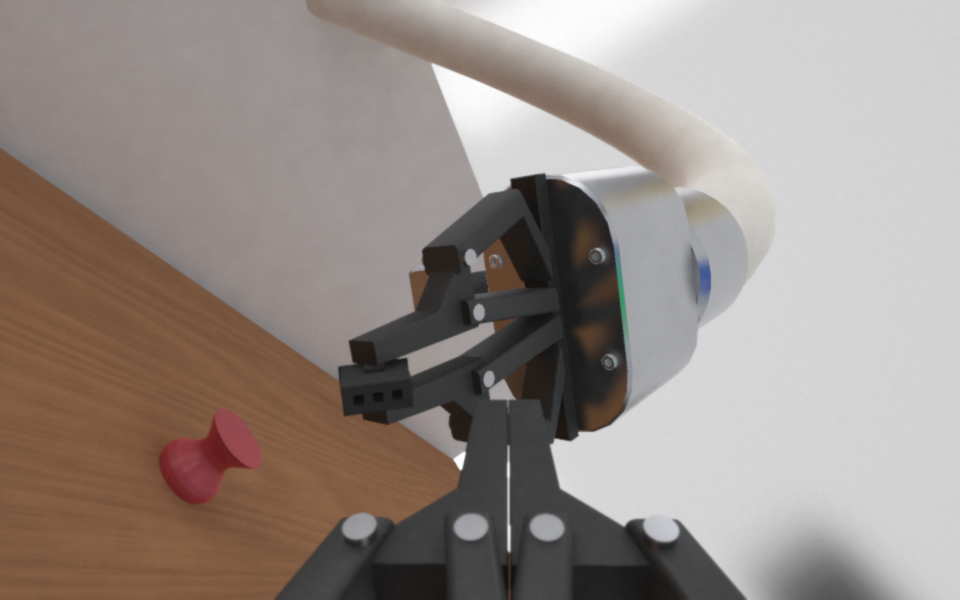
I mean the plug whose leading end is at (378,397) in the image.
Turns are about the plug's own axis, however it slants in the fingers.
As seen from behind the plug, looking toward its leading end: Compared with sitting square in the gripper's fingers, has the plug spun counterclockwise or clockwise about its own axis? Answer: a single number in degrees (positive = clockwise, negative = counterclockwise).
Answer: -4

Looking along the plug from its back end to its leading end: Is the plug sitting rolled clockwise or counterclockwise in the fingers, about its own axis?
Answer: counterclockwise
